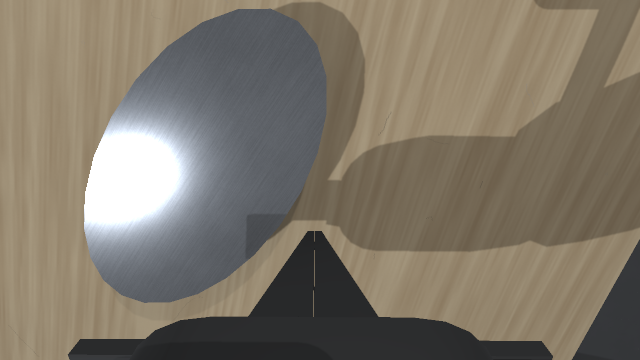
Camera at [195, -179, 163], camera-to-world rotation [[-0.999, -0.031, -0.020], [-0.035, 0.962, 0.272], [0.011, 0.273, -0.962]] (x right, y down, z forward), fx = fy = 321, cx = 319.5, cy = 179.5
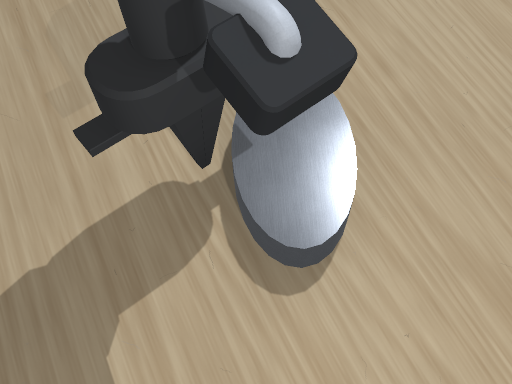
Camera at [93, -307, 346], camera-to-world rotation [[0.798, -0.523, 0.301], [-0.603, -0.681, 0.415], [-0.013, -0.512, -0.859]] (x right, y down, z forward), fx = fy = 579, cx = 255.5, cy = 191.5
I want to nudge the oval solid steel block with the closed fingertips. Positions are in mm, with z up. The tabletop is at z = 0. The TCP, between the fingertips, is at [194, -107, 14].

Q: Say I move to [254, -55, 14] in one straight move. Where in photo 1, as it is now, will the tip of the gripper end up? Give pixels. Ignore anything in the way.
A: [201, 320]

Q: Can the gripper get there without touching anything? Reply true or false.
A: true
